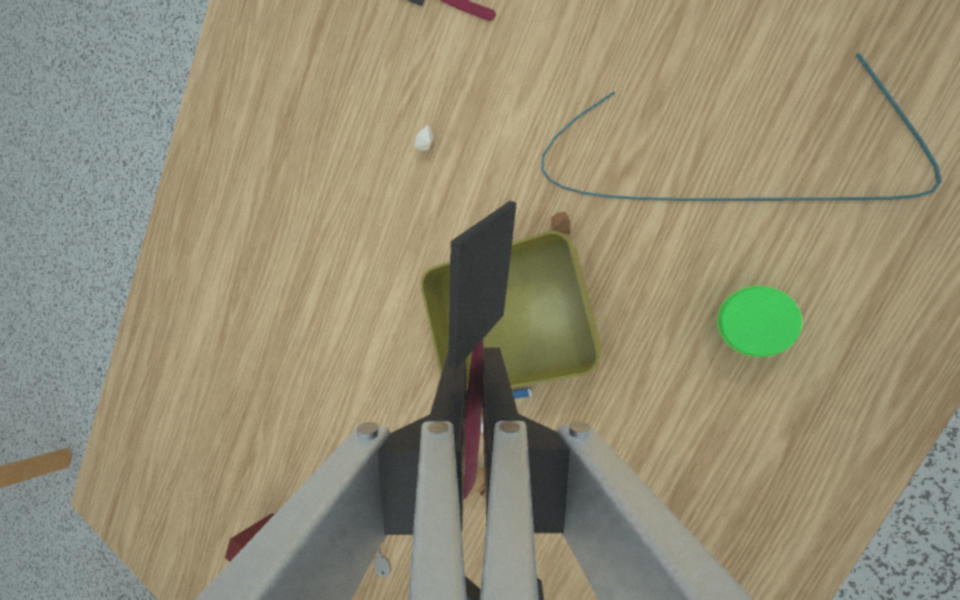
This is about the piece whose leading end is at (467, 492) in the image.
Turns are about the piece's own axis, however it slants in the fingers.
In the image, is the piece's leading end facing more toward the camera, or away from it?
away
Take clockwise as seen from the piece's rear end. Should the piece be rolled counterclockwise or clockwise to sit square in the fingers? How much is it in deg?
counterclockwise, 29.8°
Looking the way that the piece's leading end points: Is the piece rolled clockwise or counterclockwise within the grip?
clockwise
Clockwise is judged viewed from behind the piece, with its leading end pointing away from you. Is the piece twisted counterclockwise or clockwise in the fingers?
clockwise
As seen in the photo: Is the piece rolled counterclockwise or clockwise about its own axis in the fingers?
clockwise
